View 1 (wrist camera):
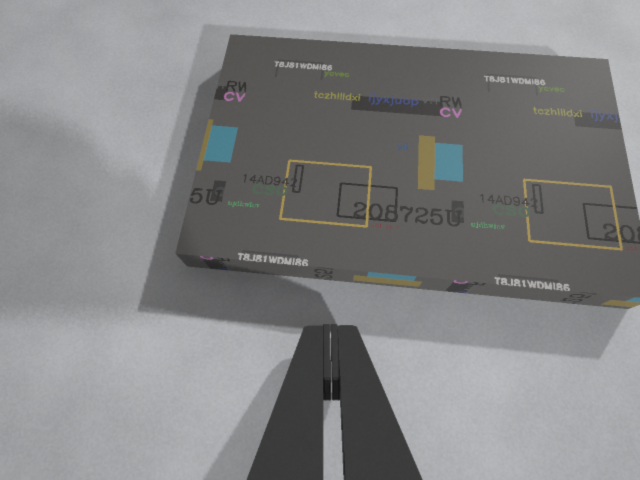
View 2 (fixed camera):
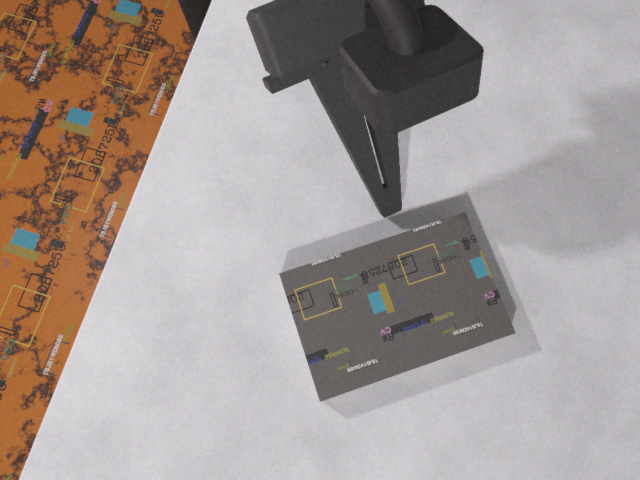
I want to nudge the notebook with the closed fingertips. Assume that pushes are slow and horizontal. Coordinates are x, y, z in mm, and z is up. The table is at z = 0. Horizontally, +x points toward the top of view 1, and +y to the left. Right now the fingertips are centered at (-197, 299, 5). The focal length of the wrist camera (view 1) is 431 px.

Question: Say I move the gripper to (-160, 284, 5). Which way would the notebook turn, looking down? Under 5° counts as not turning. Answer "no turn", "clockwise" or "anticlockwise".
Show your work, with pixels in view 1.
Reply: The push goes from (330, 333) to (381, 211).
In view 1, it goes mostly up.
The center of mass is at (408, 157).
The push's line passes through the center of mass.
Pushing up, through the center of mass, slides it with almost no turn.
Answer: no turn
